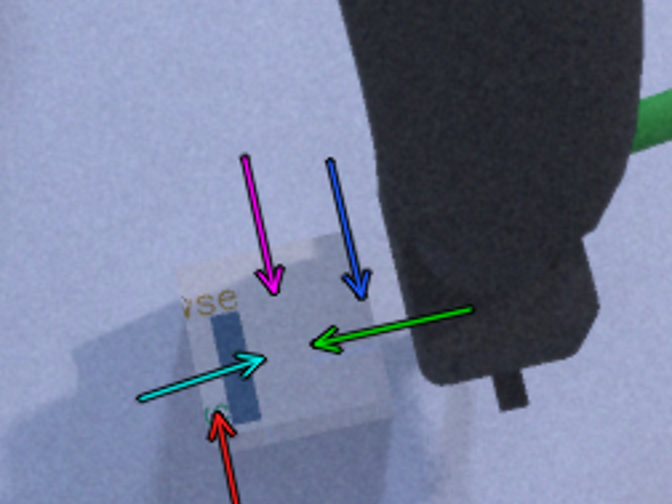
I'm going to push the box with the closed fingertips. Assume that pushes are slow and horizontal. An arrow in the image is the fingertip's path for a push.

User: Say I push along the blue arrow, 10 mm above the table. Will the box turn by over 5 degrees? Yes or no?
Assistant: Yes

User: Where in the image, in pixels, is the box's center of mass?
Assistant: (286, 343)

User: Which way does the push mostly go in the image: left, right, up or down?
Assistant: down
